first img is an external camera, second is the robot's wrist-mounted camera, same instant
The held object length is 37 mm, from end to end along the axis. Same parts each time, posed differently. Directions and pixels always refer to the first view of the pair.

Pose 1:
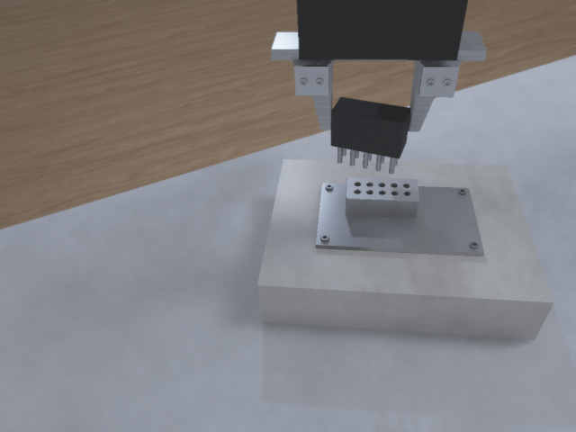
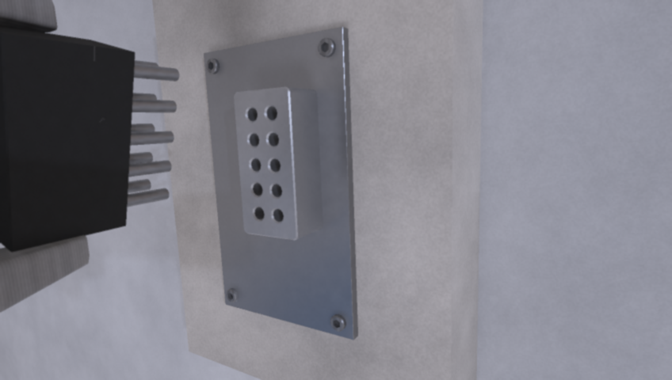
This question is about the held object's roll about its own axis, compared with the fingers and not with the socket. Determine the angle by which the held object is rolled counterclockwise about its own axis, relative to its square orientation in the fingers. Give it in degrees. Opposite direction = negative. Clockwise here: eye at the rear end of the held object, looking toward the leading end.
-16
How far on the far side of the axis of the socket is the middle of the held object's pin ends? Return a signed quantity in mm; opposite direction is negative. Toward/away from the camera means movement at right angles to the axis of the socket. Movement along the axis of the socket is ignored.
-11.4
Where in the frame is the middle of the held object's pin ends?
[367, 163]
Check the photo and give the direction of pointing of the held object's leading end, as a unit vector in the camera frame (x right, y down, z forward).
[0.05, 0.74, 0.68]
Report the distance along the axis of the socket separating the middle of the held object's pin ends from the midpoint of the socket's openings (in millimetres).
28.1

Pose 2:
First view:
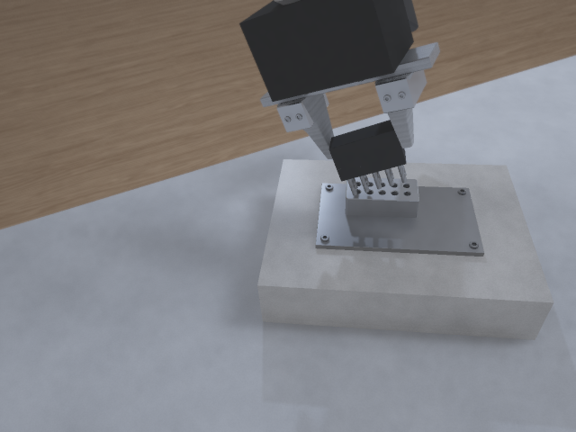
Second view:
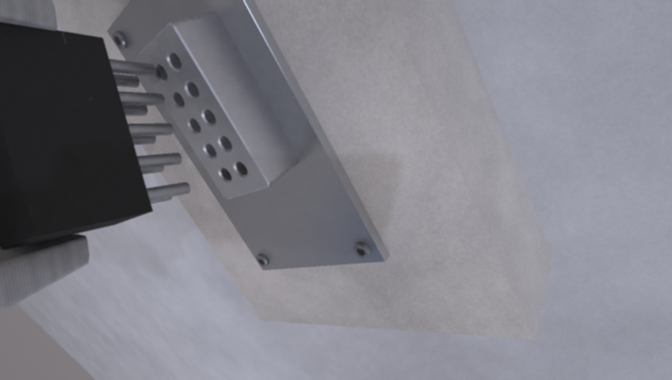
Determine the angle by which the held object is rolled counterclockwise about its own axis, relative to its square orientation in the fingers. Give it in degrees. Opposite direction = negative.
16
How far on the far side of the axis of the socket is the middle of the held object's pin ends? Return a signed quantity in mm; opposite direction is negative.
-6.7
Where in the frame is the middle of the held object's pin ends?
[379, 184]
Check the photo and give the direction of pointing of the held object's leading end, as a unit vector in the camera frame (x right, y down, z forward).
[0.37, 0.80, 0.47]
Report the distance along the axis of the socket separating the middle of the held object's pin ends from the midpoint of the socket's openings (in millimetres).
8.4

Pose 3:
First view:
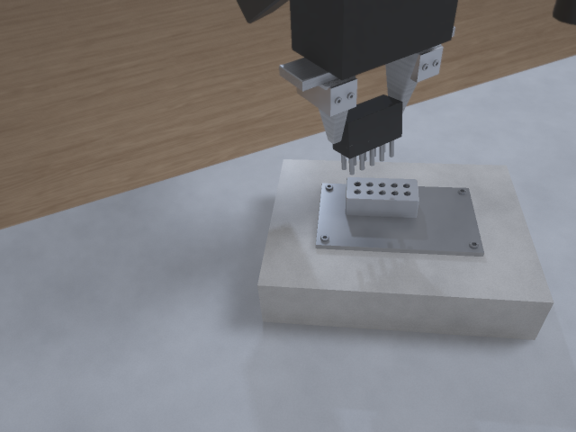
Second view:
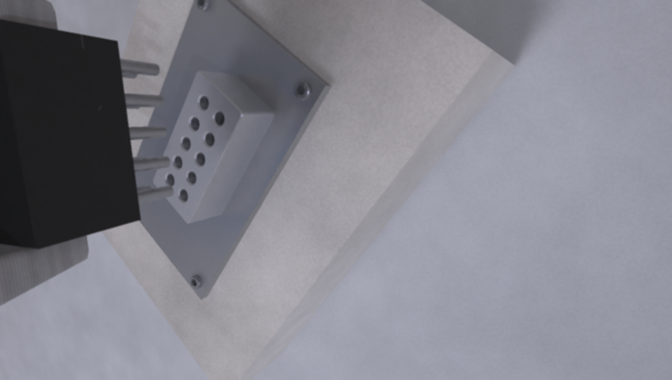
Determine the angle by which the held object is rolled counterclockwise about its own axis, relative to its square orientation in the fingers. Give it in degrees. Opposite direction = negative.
0
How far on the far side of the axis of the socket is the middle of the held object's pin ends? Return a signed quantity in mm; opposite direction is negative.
1.5
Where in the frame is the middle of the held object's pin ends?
[368, 162]
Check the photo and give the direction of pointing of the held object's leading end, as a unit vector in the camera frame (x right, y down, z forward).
[0.12, 0.81, 0.57]
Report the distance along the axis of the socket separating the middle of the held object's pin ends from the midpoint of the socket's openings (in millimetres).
19.3
